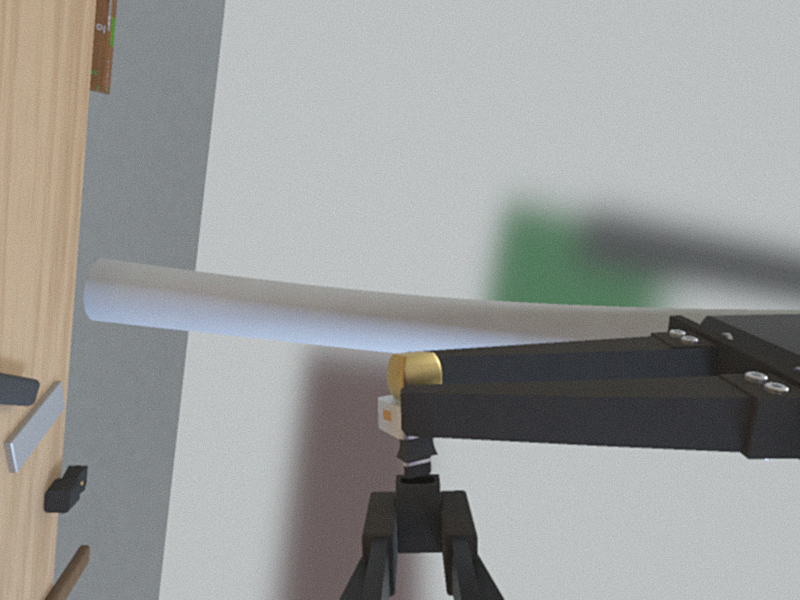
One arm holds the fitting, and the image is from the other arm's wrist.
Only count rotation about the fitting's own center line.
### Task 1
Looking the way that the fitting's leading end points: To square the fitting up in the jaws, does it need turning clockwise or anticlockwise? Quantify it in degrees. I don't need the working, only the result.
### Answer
clockwise, 30°
